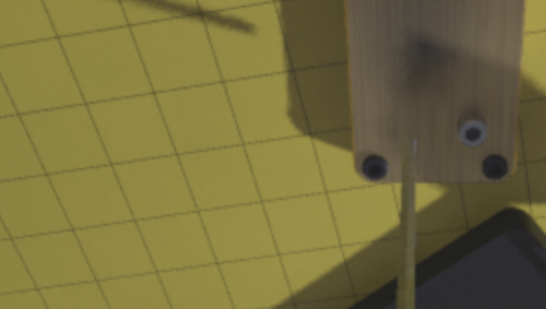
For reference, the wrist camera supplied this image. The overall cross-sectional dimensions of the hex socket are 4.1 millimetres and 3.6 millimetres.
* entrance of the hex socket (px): (473, 134)
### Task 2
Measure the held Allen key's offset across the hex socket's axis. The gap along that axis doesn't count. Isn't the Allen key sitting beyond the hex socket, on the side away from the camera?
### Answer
No
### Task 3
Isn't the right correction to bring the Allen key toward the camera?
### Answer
No
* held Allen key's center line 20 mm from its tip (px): (407, 210)
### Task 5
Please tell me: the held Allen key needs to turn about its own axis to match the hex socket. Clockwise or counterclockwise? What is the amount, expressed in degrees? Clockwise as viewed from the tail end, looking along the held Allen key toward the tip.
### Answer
Hard to tell from this view: probably between 30.0° clockwise and 5.0° counterclockwise. I'd look again from closer, or from another side.
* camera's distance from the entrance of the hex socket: 14.9 cm
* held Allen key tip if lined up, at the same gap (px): (475, 154)
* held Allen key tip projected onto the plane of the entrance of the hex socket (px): (410, 122)
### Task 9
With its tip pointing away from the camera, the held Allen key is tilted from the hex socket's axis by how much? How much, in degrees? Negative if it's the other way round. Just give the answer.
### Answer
-12.2
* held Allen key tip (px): (409, 141)
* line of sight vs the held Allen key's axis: 40.6°
